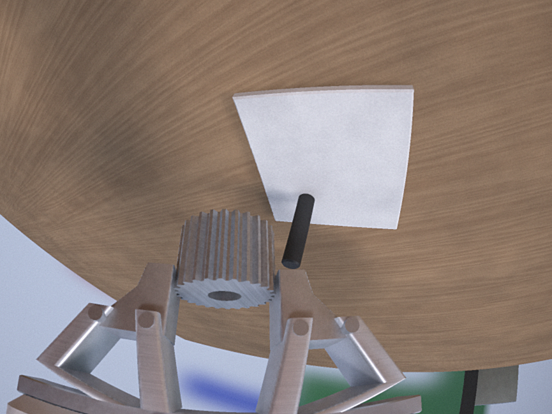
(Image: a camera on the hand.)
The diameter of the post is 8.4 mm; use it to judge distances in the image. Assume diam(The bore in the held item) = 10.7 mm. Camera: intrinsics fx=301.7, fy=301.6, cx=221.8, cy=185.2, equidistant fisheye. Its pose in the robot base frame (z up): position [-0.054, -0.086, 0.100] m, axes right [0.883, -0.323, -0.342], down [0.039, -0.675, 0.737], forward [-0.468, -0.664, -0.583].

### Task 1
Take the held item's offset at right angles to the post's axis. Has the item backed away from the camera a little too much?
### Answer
No
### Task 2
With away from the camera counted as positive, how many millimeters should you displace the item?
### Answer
25 mm
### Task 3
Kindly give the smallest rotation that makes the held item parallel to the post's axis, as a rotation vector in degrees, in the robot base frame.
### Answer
[-6, -16, 0]
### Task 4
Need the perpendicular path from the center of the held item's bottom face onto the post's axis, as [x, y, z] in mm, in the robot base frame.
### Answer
[15.6, -33.5, 0.0]
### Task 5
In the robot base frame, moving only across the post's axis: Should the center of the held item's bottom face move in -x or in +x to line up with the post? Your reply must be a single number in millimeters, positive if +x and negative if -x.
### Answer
16
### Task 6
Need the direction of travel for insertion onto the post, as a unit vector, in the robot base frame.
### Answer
[0.00, 0.00, -1.00]
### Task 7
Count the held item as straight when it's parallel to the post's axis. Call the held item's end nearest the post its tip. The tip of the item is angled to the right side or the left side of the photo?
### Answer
It is angled to the left side.
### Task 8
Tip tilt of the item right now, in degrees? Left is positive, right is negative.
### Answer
+17°
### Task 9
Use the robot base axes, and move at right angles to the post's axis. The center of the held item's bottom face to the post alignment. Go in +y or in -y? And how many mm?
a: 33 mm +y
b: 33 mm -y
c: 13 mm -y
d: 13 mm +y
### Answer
b
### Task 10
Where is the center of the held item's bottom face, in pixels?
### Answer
(227, 234)
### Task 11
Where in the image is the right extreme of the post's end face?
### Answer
(297, 267)
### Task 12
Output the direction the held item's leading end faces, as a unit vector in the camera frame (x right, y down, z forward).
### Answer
[0.05, -0.78, 0.62]
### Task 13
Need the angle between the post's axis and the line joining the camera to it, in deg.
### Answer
64°
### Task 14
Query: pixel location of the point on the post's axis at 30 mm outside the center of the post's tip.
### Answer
(271, 330)
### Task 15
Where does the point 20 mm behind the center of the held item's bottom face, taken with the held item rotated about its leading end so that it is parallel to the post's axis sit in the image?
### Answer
(206, 284)
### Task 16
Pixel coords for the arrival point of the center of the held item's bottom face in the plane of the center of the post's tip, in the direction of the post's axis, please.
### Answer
(234, 216)
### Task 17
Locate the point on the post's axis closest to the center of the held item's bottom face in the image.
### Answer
(285, 282)
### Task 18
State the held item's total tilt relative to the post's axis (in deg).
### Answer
17°
